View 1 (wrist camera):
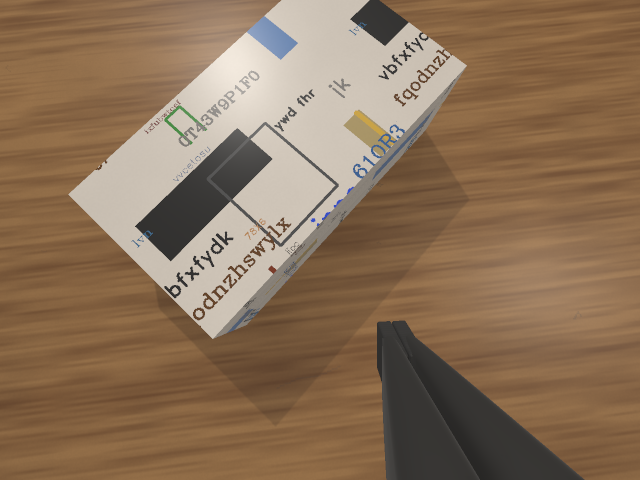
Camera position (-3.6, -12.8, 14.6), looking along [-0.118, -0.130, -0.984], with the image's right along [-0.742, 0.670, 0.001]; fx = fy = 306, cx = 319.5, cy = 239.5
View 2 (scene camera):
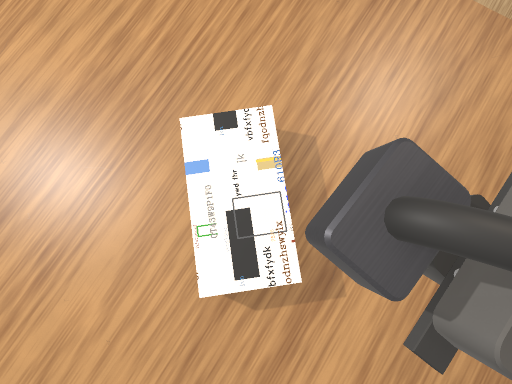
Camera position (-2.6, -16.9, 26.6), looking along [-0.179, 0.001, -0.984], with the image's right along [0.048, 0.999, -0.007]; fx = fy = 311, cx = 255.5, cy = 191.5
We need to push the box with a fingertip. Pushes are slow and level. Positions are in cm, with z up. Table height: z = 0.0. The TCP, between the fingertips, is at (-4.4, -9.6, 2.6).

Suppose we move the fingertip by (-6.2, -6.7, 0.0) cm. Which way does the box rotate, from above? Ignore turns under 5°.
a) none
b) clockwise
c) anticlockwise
c
